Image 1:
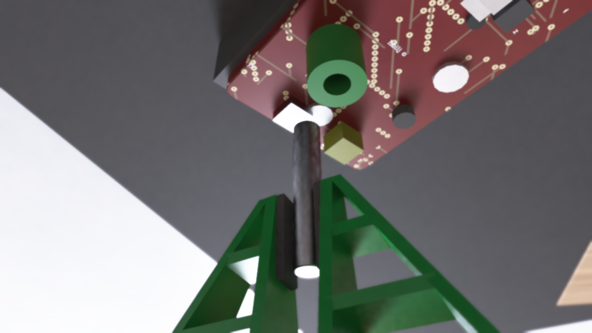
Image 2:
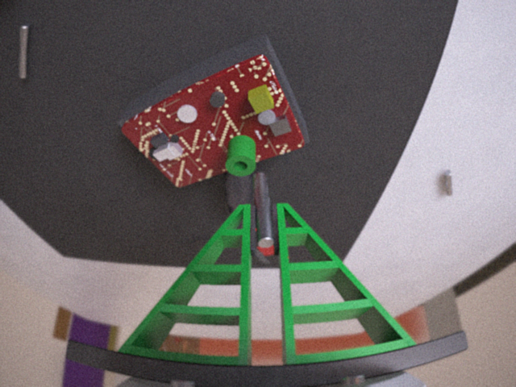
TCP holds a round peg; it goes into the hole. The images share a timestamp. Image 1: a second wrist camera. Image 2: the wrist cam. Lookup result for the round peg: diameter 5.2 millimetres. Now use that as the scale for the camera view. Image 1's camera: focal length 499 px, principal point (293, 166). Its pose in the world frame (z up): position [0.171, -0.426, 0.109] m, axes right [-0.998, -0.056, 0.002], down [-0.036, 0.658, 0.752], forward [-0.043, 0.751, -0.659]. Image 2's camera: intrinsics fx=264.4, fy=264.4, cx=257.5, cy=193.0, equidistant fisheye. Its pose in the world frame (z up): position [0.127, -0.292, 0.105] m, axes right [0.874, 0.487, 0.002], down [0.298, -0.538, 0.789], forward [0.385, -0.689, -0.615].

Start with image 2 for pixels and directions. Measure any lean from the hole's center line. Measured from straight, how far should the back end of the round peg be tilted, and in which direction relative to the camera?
7°, away from the camera
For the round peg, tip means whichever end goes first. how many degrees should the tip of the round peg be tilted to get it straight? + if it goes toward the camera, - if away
+7°
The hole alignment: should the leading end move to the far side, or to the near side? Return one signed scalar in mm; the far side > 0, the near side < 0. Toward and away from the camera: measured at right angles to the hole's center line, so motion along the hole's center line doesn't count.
1.9
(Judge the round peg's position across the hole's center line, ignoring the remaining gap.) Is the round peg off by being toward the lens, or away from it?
Toward the lens, 1.9 mm.
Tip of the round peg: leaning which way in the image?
Left
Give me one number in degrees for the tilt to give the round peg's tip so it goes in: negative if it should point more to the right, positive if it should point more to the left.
-3°
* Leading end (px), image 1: (306, 127)
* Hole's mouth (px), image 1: (337, 84)
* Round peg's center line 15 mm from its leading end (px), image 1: (307, 193)
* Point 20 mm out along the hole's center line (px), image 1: (344, 159)
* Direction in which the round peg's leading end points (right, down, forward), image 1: [0.00, -0.83, 0.55]
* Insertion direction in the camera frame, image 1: [0.00, -0.75, 0.66]
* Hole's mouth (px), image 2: (240, 166)
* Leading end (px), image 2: (259, 177)
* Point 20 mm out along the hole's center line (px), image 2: (238, 207)
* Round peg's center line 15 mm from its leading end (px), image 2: (262, 207)
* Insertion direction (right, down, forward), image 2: [0.00, -0.79, 0.61]
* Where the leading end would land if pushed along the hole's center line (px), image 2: (259, 163)
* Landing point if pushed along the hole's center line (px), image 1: (306, 102)
